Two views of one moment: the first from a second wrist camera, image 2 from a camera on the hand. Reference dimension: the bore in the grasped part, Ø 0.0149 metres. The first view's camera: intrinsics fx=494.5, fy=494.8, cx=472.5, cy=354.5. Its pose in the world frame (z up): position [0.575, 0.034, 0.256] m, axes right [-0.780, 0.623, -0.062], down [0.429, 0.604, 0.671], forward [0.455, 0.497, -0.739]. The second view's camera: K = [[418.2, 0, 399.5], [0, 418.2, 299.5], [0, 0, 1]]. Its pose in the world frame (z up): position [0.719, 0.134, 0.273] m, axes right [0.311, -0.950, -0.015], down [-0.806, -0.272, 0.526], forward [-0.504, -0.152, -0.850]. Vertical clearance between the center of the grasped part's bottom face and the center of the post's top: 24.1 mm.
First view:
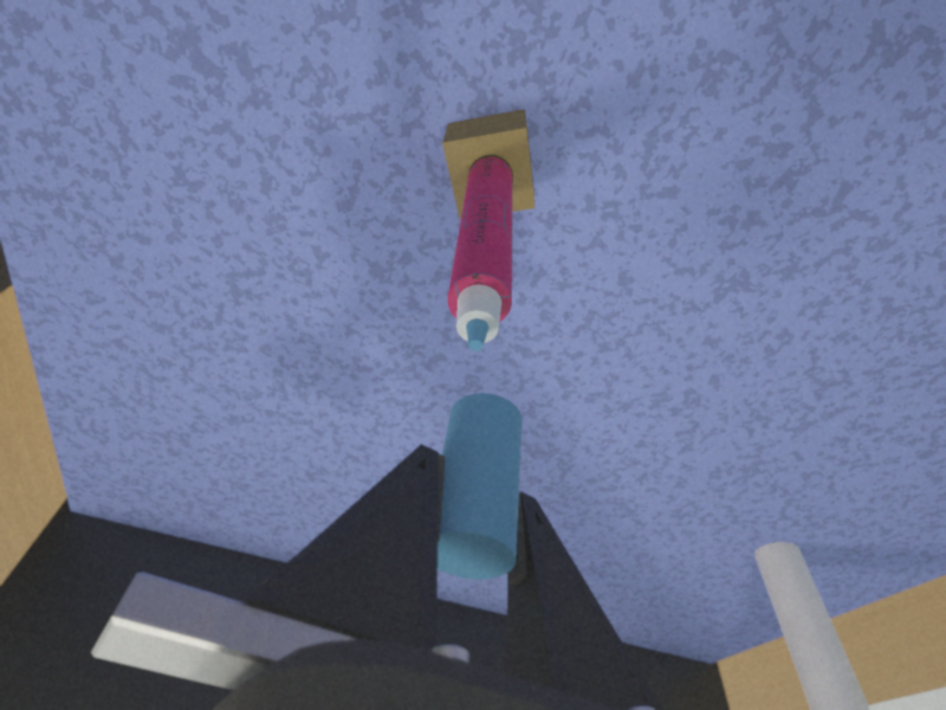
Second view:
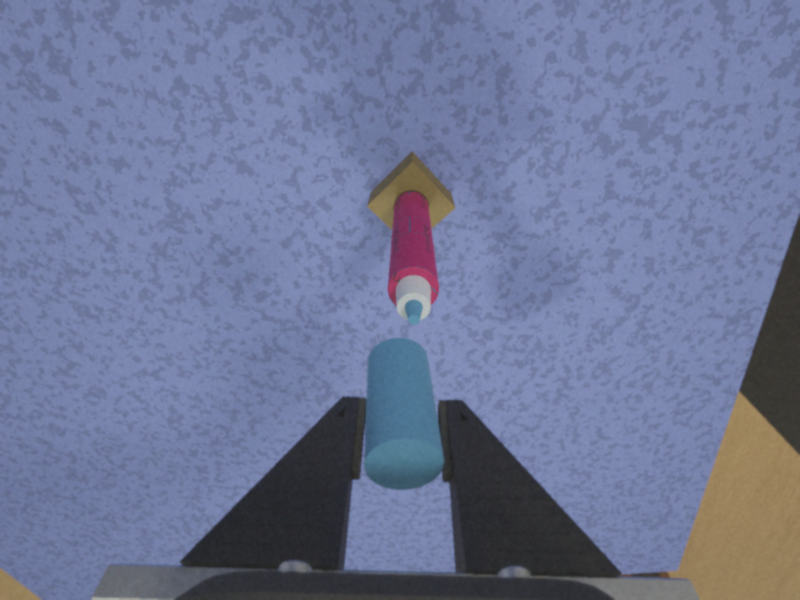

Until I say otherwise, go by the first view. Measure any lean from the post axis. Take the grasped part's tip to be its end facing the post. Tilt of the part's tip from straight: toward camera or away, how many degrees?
Away, 2°
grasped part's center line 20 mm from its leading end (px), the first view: [478, 483]
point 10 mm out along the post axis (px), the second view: [414, 336]
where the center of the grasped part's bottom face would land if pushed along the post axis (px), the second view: [399, 317]
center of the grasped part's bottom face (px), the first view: [486, 418]
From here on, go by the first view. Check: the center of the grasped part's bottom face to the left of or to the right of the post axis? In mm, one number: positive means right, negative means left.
+4.2
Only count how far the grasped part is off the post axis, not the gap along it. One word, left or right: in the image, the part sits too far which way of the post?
right
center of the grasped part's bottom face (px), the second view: [397, 361]
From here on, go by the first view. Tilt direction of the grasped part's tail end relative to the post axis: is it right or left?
left
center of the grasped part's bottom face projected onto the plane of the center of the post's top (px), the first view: [489, 355]
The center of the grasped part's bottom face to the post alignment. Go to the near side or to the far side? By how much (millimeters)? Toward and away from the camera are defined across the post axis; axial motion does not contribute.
3.5 mm to the near side
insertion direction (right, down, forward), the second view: [0.02, -0.53, 0.85]
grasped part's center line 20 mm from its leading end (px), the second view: [400, 409]
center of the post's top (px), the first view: [475, 345]
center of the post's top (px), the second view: [414, 319]
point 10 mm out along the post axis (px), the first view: [473, 369]
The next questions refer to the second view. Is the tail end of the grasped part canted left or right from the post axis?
right
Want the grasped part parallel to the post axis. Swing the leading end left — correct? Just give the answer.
no
